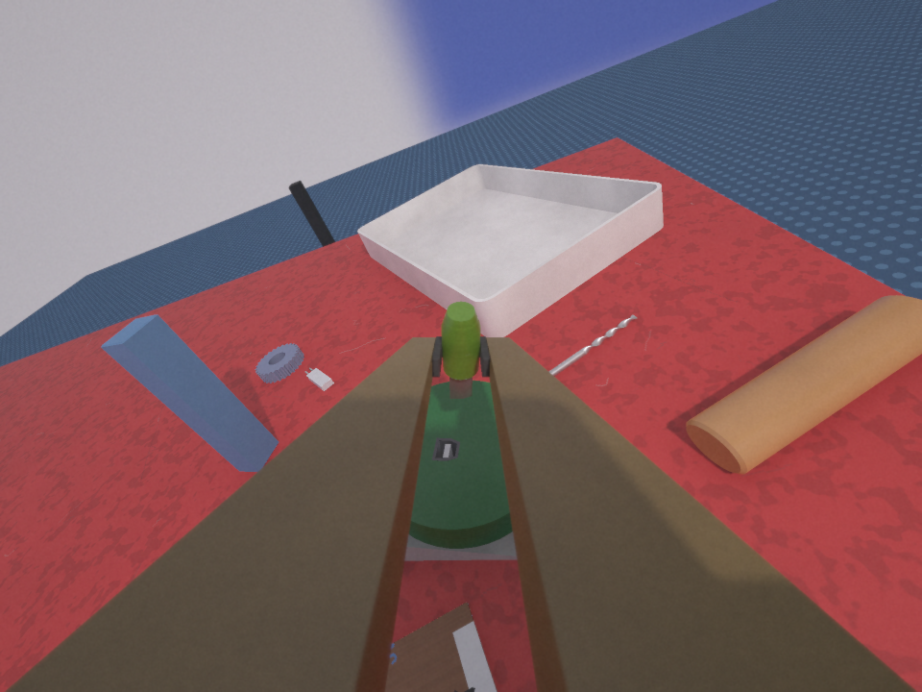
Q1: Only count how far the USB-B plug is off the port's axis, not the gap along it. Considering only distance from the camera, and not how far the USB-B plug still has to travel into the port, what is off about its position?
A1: It is too close to the camera
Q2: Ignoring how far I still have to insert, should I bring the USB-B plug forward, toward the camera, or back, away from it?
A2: I should bring it back.
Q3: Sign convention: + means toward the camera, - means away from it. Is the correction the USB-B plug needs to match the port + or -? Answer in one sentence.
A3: The correction is -.
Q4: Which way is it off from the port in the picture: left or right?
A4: Right
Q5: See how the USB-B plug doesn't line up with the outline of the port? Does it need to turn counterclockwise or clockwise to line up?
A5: clockwise
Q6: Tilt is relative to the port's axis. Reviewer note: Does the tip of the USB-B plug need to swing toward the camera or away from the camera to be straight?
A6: The tip needs to swing 5° toward the camera.
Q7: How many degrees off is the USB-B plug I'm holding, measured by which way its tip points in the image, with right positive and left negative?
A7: -6°
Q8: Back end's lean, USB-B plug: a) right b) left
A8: a
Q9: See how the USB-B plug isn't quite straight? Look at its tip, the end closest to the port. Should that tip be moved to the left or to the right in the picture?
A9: Right
